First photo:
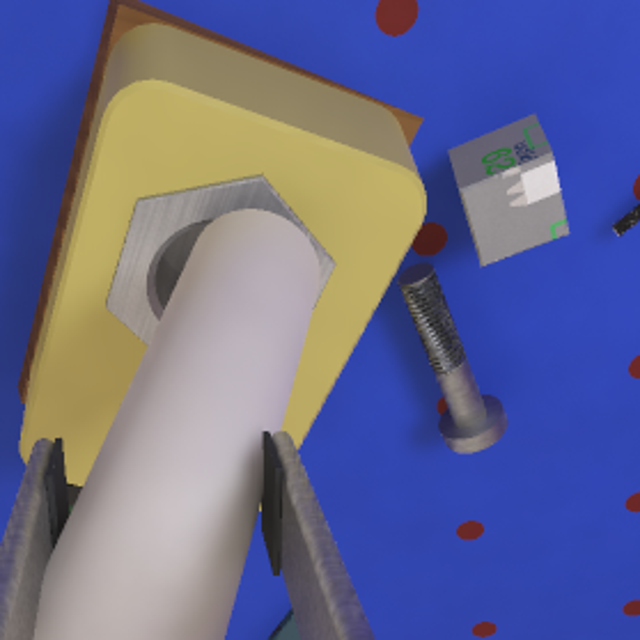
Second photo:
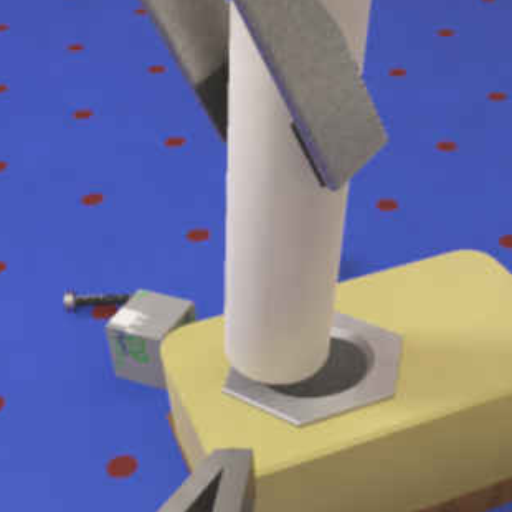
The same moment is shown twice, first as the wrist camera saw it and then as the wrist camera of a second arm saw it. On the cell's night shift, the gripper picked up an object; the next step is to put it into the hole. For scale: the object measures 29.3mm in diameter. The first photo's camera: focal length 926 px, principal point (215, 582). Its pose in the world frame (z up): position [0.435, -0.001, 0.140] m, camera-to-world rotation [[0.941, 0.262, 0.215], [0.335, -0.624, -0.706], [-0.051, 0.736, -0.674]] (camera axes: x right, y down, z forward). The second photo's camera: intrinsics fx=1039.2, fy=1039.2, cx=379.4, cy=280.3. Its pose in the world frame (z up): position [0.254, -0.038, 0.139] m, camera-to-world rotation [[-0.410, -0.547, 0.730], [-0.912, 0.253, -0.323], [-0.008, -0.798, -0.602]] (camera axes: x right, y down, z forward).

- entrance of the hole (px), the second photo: (315, 360)

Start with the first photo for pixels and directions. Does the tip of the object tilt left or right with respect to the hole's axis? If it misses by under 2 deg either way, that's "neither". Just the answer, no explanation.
right

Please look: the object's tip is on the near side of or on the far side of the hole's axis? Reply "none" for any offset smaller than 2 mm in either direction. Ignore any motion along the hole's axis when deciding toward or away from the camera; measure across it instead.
near side

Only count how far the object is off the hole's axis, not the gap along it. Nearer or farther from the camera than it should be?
nearer
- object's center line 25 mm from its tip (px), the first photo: (232, 334)
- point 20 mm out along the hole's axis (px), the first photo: (222, 337)
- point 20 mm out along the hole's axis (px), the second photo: (309, 301)
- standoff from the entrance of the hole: 5.4 mm
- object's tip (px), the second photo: (277, 344)

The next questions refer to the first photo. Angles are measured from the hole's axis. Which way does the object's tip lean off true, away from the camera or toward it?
Away

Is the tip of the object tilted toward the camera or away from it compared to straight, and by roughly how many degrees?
Away from the camera, 2°
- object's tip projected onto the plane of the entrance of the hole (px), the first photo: (253, 259)
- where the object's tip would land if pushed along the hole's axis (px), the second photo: (278, 360)
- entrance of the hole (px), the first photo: (218, 287)
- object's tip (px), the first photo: (255, 272)
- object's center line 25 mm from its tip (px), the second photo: (281, 280)

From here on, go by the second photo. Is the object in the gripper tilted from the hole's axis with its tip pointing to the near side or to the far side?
far side

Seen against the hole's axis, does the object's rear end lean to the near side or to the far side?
near side

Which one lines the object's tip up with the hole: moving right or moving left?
right

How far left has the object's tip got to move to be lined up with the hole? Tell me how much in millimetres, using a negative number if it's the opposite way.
-10.1
